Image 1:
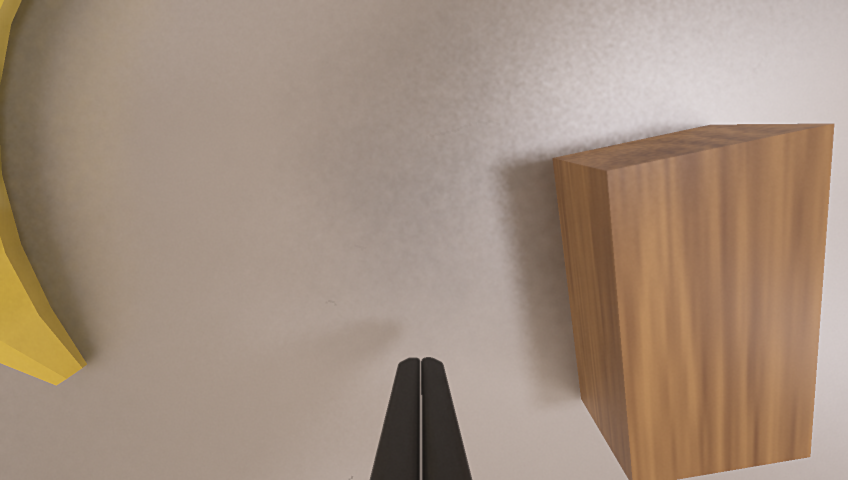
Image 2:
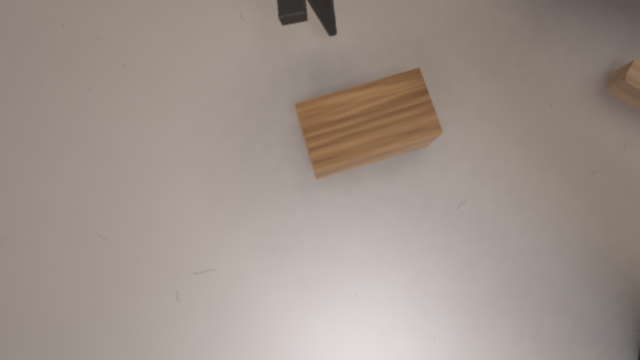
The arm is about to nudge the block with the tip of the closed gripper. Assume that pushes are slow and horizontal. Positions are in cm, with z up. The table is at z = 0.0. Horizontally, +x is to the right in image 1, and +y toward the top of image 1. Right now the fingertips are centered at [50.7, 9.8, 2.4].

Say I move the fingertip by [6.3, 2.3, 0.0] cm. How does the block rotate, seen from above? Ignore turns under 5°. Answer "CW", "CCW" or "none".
CW

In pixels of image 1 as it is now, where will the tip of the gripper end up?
[670, 284]

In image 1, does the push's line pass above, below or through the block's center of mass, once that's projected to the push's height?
Above it

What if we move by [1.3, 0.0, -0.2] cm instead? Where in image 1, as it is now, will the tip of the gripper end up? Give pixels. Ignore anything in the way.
[470, 360]
